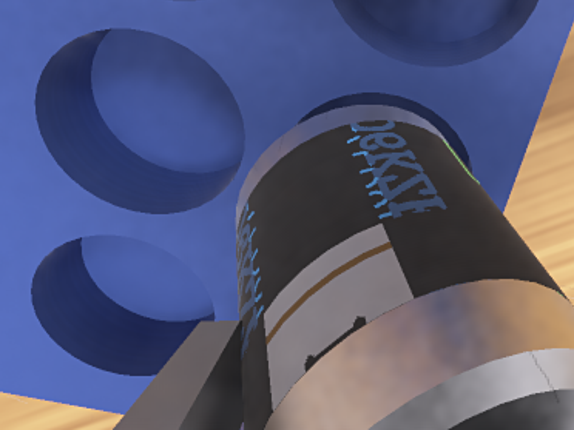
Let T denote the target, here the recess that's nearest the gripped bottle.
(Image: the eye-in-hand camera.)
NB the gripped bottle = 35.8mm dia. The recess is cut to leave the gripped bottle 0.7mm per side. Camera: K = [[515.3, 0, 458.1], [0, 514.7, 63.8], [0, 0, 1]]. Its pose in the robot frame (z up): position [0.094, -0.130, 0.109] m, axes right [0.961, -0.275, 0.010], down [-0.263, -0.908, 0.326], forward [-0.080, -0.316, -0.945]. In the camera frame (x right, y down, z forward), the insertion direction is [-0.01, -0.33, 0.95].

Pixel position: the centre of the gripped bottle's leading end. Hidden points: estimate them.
[352, 197]
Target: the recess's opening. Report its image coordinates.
[375, 183]
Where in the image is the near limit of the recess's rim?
[401, 96]
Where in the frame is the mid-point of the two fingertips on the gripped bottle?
[427, 347]
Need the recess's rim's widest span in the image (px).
196 px
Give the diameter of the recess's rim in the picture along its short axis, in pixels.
169 px
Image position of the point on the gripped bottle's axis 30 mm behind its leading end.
[409, 347]
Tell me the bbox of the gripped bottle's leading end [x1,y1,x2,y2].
[249, 110, 441, 275]
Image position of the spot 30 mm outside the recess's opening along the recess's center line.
[344, 303]
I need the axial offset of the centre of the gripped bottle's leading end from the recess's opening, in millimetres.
12.0 mm
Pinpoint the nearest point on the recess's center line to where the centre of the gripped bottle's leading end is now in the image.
[365, 221]
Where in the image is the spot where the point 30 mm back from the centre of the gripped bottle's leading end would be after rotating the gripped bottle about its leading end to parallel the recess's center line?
[302, 352]
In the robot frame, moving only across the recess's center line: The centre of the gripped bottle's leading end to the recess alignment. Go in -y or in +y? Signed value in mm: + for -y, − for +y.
+5.1
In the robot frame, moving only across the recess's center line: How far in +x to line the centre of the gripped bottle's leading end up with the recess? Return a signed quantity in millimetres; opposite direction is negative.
+0.4
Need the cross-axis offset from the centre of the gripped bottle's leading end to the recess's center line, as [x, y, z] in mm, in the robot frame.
[0.4, -5.1, 0.0]
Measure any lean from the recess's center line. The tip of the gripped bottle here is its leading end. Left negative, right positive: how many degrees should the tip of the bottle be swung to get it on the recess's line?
23°
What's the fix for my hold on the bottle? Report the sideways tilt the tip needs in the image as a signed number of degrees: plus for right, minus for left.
23°
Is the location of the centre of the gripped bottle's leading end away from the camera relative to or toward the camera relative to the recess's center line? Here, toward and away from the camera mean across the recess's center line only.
Toward
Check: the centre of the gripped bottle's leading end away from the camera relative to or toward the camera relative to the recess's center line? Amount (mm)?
Toward, 4.1 mm
